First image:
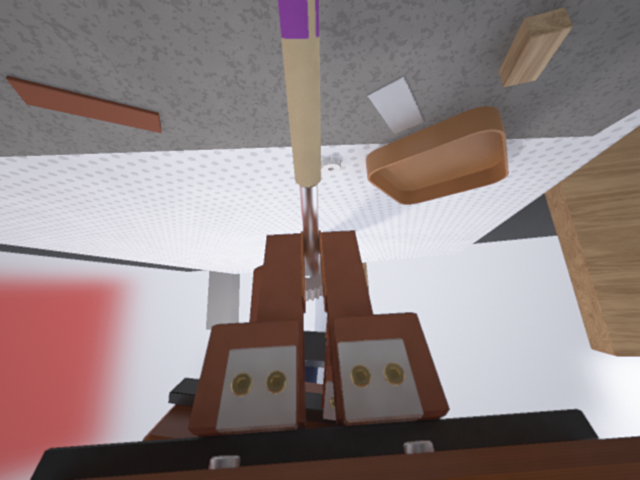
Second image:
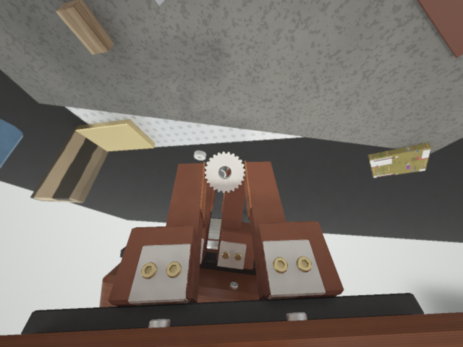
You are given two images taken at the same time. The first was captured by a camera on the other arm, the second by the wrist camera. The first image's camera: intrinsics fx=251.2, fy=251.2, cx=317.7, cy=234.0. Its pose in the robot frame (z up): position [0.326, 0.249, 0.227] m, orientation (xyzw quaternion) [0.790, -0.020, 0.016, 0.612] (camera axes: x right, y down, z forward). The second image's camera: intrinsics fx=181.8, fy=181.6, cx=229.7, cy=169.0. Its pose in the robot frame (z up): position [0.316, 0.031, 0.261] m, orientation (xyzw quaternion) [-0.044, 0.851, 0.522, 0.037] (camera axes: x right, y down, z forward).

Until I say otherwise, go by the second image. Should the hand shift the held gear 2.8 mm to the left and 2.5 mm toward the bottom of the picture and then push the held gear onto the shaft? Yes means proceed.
No. Tilt the held gear's tail end 2.4° to the left, pivoting on its leading end. Then make that move, and guide it straight on.
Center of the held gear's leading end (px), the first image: (308, 271)
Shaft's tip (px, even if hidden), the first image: (313, 272)
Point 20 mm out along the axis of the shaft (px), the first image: (314, 296)
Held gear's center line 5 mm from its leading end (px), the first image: (308, 277)
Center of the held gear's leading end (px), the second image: (224, 171)
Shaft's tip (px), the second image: (220, 174)
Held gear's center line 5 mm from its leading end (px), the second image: (224, 171)
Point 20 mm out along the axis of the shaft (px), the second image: (217, 179)
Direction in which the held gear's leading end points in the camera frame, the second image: [-0.03, -0.08, 1.00]
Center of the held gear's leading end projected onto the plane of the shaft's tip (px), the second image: (225, 170)
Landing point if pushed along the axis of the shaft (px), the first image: (307, 268)
